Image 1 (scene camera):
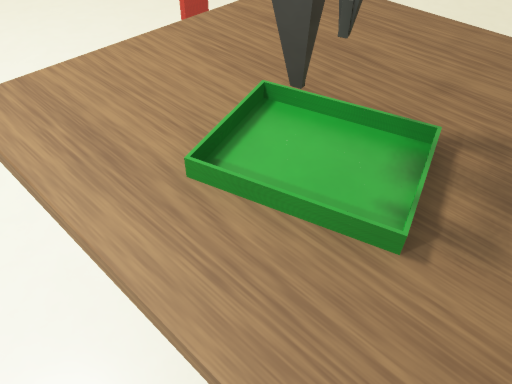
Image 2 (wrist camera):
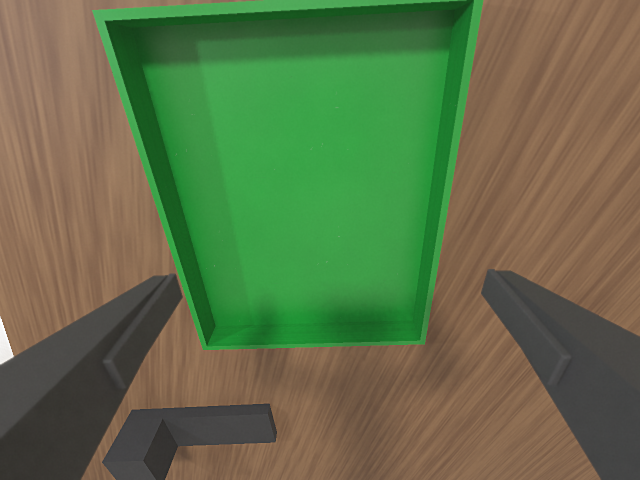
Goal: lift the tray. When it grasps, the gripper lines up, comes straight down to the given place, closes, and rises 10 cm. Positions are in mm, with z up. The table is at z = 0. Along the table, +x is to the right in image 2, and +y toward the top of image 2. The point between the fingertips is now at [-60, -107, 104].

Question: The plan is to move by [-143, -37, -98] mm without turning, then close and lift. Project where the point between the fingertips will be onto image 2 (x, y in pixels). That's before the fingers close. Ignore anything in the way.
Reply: [120, 240]

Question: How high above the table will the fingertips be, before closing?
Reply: 6 mm

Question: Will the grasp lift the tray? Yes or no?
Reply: Yes
